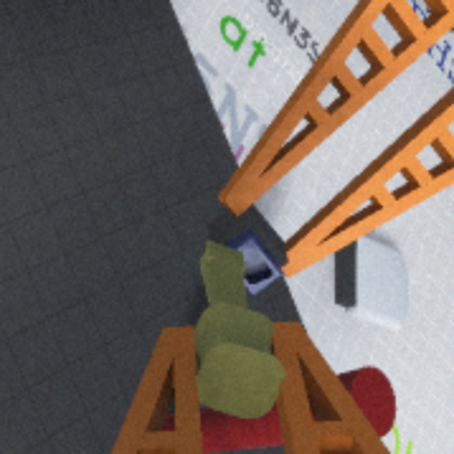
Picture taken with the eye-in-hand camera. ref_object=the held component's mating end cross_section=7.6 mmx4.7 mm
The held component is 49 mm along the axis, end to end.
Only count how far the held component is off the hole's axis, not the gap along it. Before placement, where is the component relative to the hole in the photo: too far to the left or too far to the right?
It's too far to the left.

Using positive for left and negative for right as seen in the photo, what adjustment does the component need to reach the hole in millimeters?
-6 mm

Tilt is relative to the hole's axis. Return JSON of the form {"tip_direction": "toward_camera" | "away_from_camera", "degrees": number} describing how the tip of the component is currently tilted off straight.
{"tip_direction": "toward_camera", "degrees": 2}

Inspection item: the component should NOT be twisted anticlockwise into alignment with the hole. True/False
True

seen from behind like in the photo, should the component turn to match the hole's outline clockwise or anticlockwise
clockwise

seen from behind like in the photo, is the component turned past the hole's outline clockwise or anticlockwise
anticlockwise

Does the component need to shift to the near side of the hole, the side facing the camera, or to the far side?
far
